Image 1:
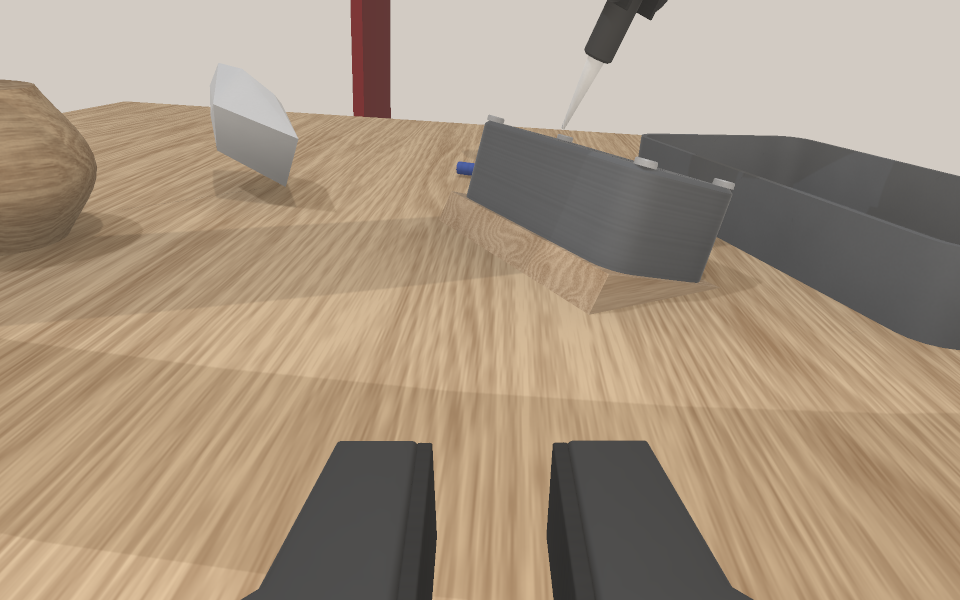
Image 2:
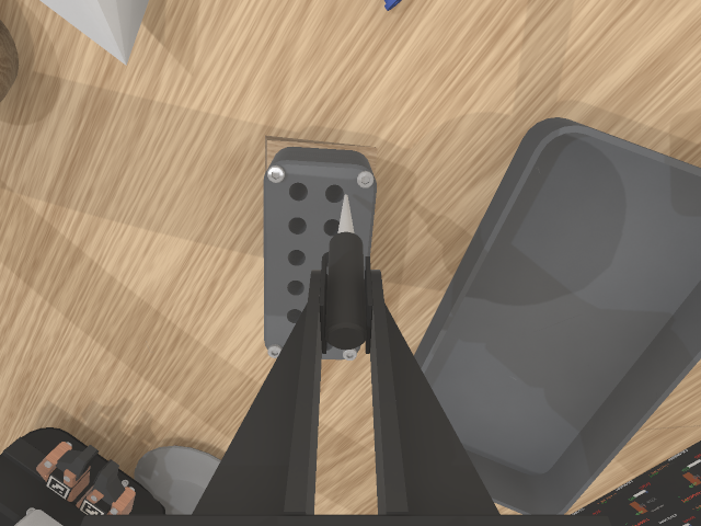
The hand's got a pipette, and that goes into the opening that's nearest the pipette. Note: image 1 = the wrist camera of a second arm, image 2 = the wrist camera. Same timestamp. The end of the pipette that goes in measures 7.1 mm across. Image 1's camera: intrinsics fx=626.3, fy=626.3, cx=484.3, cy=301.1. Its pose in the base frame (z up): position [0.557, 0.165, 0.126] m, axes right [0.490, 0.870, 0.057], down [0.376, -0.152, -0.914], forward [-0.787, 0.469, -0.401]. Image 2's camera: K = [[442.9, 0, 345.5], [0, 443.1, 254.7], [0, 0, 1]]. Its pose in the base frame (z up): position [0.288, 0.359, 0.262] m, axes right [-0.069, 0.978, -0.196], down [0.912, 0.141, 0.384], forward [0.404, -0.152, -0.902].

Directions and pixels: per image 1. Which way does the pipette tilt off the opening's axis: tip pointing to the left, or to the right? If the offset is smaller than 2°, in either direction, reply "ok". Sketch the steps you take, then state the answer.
Tip at (562, 128)
30 mm back along its center line: (596, 59)
If it were straight, that would be at (584, 54)
The difference has a component of 12.5 px to the right
At about 2.5 px/mm, that's 12.5 / 2.5 = 5.0 mm
Its tail end leans asin(5.0 / 30) = 10° that way, so its tip points to the left
Answer: left

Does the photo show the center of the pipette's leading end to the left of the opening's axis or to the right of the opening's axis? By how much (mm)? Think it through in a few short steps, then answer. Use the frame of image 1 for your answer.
Tip at (562, 128), opening at (552, 137)
Gap along the axis ≈ 4.5 mm
Pushed straight in, it lands at (559, 139)
Its miss has a component of 7.8 px to the right
Scale that way ≈ 2.39 px/mm
Offset = 7.8 / 2.39 = 3.3 mm
Answer: right, 3.3 mm

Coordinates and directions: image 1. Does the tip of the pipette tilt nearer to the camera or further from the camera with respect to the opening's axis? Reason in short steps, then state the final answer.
If it were straight, the pipette would be seen about 90° from end-on
It's seen about 76° from end-on
Its tail end leans 90 - 76 = 14° nearer to the camera, so its tip points further from the camera
Answer: further

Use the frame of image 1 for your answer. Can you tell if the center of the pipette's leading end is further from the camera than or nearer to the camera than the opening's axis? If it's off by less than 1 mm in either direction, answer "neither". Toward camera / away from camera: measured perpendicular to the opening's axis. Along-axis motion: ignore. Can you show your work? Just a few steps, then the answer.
Image 1: tip at (562, 128), opening at (552, 137)
Image 2: tip at (346, 196), opening at (334, 193)
Let g be the gap along the axis, d the offset away from image 1's camera, and s the offset to the right in image 1
s ≈ 3.3 mm
In image 1 it looks 4.5 mm out along the axis: 1.0 g + 0.01 d = 4.5
In image 2 it looks 1.0 mm out along the axis: 0.28 g - 0.7 d + 0.65 s = 1.0
Solving: g = 4.5 mm, d = 3.4 mm
Answer: further
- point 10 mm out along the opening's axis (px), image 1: (558, 113)
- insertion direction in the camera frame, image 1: [-0.26, 0.92, 0.28]
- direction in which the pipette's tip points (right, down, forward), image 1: [-0.38, 0.77, 0.51]
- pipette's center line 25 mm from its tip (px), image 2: (346, 233)
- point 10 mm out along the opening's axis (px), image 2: (334, 200)
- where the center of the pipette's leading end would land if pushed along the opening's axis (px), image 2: (345, 193)
